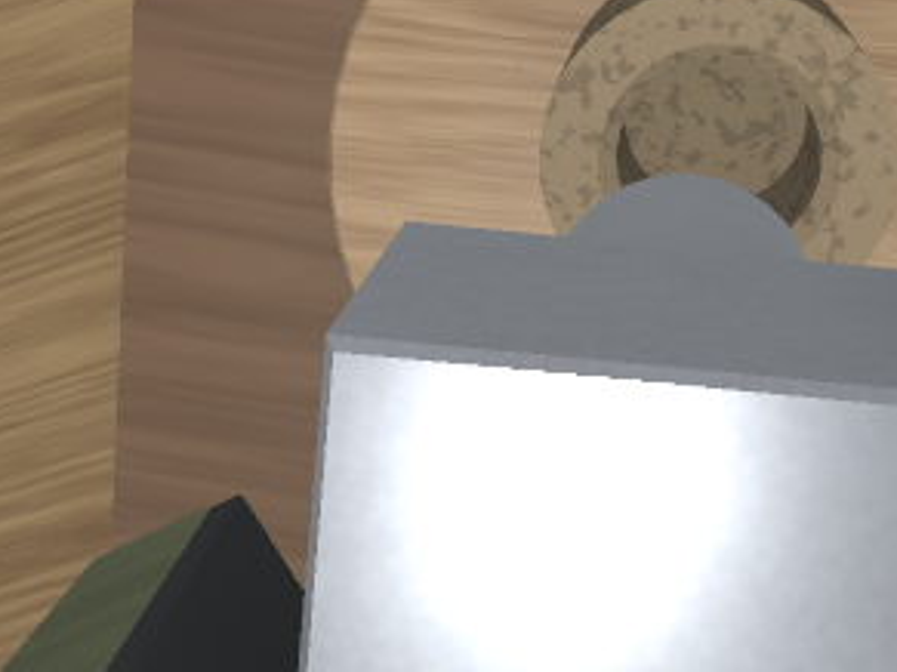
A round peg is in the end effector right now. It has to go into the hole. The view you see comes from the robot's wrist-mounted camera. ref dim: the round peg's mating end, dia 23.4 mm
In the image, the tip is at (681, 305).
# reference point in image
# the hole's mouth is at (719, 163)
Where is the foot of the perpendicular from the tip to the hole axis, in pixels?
(730, 274)
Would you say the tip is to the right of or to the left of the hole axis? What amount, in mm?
4.4 mm left
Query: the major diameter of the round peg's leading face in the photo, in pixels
268
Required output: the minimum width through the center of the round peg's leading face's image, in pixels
257
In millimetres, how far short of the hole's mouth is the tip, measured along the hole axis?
29.7 mm
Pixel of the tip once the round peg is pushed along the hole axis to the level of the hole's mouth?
(681, 187)
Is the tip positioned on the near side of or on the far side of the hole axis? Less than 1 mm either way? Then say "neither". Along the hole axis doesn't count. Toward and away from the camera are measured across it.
Far side
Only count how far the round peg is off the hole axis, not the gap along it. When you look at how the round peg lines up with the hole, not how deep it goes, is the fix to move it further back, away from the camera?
No
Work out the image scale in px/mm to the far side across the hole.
8.5
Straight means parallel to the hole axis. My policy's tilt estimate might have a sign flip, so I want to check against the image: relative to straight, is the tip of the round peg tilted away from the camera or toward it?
The tip is tilted away from the camera.
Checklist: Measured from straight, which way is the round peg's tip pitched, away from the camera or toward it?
The tip is pitched 2.9° away from the camera.
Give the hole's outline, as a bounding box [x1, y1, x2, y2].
[615, 61, 824, 262]
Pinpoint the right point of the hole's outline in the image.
(824, 159)
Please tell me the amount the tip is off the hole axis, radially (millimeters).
5.2
